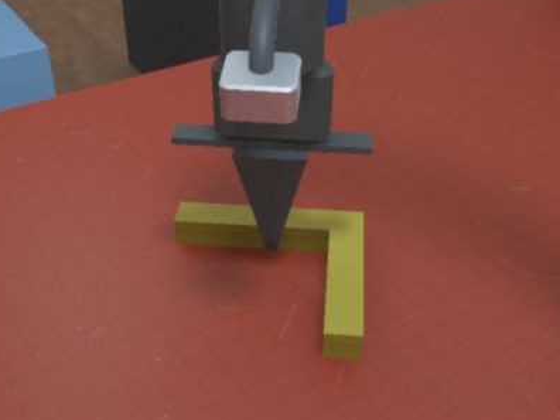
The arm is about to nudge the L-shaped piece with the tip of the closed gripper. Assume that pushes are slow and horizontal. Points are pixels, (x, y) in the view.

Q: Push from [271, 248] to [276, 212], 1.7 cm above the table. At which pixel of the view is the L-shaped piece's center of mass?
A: [300, 253]

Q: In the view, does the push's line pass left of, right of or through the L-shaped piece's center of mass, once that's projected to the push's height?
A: Left of it

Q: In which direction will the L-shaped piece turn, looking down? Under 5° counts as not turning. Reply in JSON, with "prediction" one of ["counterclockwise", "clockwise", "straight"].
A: {"prediction": "clockwise"}
